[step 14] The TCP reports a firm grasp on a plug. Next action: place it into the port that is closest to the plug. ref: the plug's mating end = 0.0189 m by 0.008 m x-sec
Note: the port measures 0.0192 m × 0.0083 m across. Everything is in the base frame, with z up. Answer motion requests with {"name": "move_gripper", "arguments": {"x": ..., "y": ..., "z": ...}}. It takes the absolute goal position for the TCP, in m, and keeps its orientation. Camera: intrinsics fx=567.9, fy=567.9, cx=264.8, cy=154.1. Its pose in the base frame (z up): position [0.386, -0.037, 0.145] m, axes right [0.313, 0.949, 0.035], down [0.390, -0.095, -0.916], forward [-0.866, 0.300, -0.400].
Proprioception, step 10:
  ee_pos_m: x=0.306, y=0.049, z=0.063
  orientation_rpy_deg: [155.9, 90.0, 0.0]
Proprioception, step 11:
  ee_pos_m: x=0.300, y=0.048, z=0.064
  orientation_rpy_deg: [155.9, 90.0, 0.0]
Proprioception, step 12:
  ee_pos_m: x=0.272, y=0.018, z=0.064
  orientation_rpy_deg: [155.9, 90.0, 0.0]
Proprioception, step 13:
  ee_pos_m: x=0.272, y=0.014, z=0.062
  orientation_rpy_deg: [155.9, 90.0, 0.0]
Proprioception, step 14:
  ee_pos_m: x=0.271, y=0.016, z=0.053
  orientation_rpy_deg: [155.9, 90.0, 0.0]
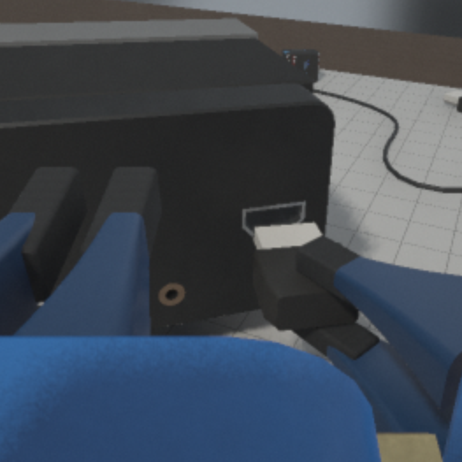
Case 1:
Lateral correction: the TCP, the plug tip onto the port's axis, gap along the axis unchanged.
{"name": "move_gripper", "arguments": {"x": 0.271, "y": 0.016, "z": 0.053}}
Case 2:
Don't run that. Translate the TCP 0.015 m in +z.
{"name": "move_gripper", "arguments": {"x": 0.271, "y": 0.016, "z": 0.068}}
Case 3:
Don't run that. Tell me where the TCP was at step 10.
x=0.306, y=0.049, z=0.063
